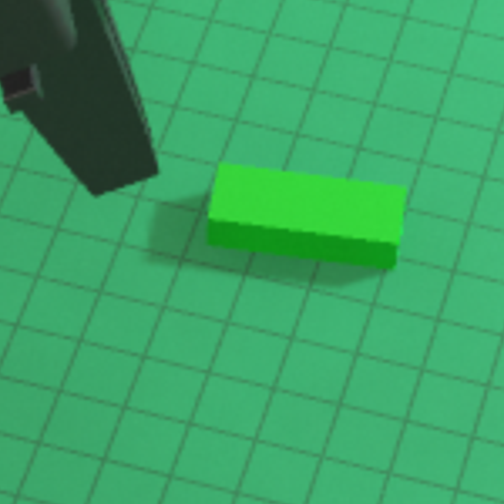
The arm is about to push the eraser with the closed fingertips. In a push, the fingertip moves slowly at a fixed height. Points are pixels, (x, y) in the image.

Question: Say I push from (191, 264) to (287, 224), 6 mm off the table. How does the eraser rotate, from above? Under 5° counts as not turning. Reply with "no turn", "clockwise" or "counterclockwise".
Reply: clockwise
